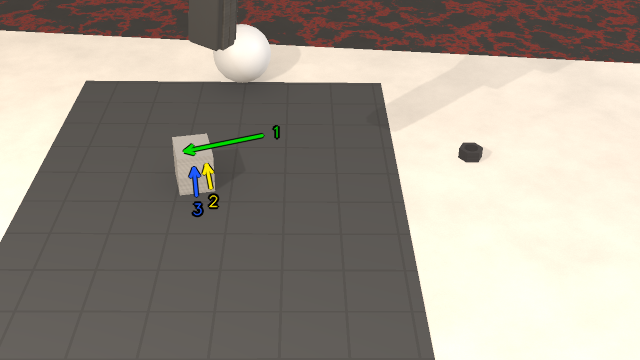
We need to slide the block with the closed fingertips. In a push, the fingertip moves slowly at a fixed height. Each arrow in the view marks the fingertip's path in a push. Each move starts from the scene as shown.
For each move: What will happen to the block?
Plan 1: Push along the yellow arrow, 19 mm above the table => It slides, and turns counterclockwise by about 30° (seen from above).
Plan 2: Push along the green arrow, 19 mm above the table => It slides, and turns counterclockwise by about 55° (seen from above).
